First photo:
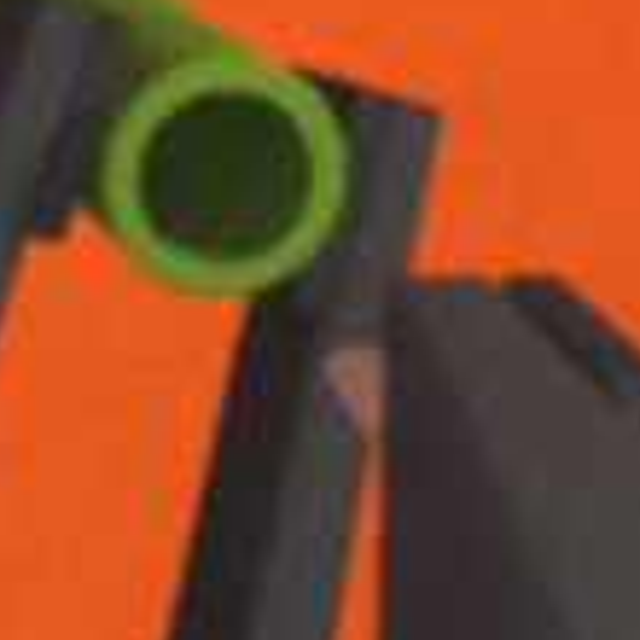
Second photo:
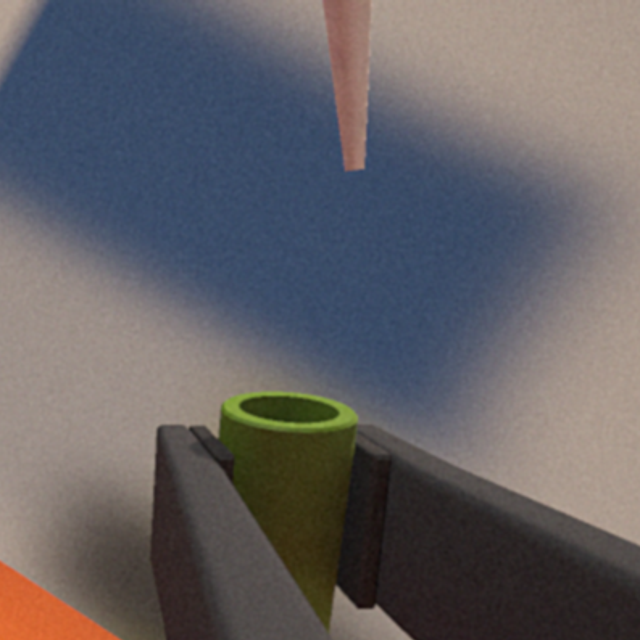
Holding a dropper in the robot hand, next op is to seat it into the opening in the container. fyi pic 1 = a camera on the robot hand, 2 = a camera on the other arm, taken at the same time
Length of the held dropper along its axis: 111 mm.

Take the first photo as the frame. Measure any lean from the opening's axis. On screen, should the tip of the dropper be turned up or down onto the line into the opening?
up
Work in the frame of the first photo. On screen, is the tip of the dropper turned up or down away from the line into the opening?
down
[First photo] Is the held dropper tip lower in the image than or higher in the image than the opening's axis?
Lower
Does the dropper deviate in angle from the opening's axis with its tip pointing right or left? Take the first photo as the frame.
Right
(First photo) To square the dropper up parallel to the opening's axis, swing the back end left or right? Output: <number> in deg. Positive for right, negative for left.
5.2
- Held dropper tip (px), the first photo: (342, 368)
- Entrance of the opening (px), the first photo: (224, 178)
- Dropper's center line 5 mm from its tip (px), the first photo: (356, 376)
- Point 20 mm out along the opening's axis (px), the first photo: (296, 237)
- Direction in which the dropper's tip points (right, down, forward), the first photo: [0.02, -0.09, 1.00]
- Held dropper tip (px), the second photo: (354, 169)
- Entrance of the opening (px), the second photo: (288, 408)
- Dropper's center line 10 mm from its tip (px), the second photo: (350, 73)
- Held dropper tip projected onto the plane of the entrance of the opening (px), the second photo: (323, 422)
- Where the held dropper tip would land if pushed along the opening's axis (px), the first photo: (234, 267)
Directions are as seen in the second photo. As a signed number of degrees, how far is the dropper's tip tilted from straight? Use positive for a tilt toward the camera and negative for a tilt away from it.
+4.0°
